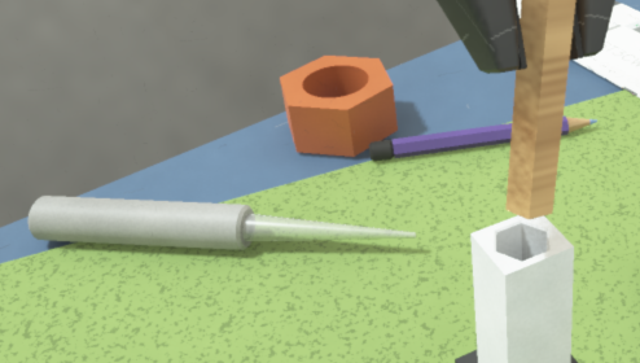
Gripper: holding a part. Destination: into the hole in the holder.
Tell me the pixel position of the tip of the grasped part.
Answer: [529, 206]
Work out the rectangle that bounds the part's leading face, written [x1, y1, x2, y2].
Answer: [509, 193, 548, 219]
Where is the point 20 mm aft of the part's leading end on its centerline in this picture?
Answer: [537, 116]
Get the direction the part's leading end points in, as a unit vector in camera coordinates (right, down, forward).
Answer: [-0.06, 0.86, 0.50]
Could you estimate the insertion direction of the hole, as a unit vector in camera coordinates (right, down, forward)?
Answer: [0.02, 0.85, 0.52]
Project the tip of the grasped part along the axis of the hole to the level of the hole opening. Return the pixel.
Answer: [529, 250]
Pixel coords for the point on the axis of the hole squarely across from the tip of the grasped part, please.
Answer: [521, 196]
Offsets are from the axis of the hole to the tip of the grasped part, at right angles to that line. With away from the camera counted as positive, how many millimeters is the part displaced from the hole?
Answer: -3.0 mm
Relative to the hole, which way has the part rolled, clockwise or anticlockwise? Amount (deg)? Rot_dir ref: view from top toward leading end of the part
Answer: 2.9 deg clockwise
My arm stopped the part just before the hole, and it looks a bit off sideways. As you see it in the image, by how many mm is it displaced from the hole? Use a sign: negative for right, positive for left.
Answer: -1.5 mm
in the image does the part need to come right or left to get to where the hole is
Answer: left
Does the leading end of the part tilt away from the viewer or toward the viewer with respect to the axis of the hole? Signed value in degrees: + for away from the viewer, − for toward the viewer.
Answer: -1.6
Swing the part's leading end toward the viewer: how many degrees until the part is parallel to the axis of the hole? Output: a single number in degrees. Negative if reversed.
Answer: -1.6
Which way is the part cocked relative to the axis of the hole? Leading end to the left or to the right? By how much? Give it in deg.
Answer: 4.6 deg left
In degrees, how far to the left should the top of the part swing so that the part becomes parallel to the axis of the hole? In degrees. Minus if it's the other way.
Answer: +4.6
